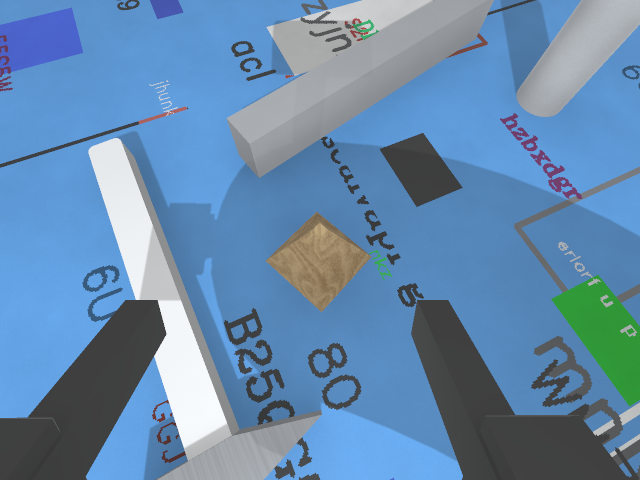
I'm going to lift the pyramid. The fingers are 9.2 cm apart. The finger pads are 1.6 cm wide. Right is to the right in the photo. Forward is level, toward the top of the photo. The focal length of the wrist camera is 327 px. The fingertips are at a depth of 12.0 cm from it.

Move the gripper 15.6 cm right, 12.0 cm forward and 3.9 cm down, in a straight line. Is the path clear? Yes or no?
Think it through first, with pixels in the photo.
Path of the gripper's tip: [288, 316] to [549, 134]
Height above the table: 4.7 cm to 0.9 cm
After 6.7 cm, a finger hits the pyramid at [306, 233].
Answer: No
